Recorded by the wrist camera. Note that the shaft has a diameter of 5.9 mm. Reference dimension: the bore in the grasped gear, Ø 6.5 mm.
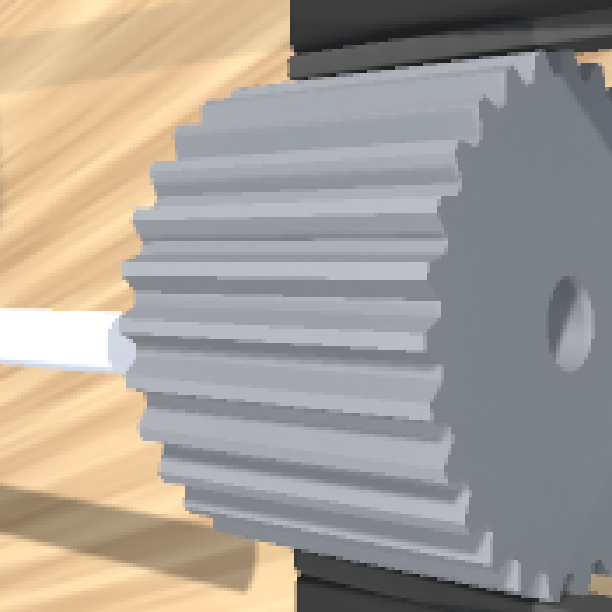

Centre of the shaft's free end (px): (127, 344)
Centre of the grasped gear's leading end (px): (265, 311)
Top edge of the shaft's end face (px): (127, 312)
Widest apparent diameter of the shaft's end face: 62 px
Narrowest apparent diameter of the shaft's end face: 42 px
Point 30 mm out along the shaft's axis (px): (489, 366)
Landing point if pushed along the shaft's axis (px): (100, 306)
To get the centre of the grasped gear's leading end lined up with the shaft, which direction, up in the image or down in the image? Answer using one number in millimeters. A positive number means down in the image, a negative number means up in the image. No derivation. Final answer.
3
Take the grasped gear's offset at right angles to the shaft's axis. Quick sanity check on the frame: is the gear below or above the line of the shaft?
Above
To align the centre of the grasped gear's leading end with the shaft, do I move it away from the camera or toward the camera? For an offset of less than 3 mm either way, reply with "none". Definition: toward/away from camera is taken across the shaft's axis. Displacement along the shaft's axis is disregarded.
Away
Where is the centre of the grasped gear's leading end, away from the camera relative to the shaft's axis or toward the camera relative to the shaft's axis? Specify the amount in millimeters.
Toward, 4 mm
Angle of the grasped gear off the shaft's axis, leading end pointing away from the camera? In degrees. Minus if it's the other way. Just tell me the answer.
-2
